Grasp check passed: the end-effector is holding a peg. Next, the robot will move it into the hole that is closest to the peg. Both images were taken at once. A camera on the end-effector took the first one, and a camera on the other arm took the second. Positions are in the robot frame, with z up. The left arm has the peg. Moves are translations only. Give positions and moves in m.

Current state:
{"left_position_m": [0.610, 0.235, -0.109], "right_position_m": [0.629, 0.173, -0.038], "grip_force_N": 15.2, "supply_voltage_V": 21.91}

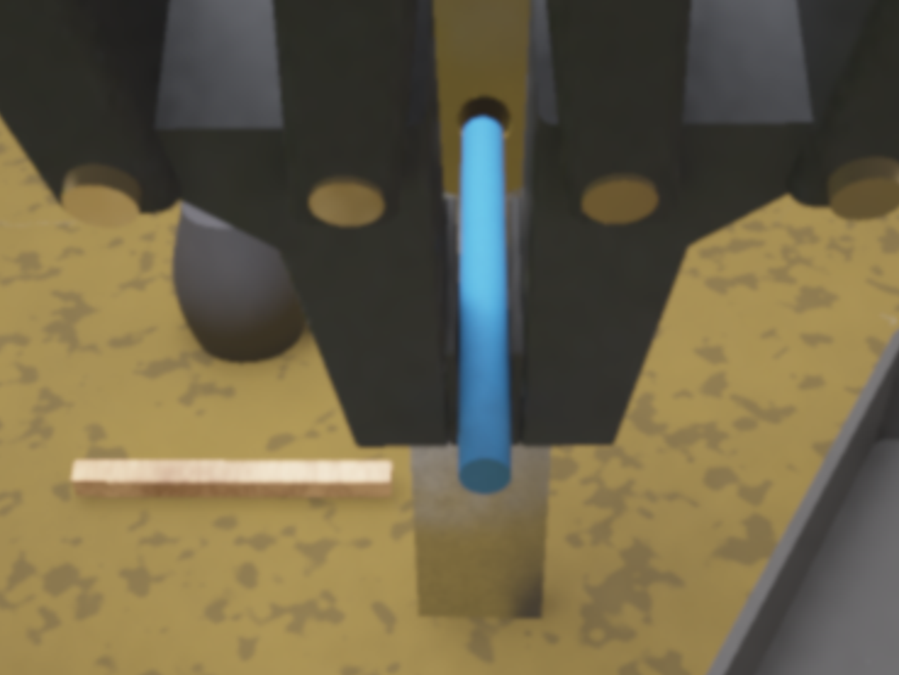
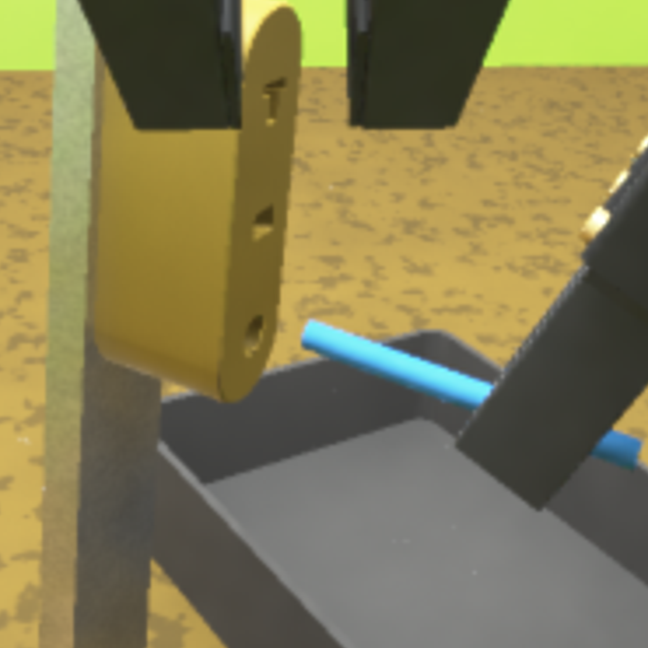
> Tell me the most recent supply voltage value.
21.91 V
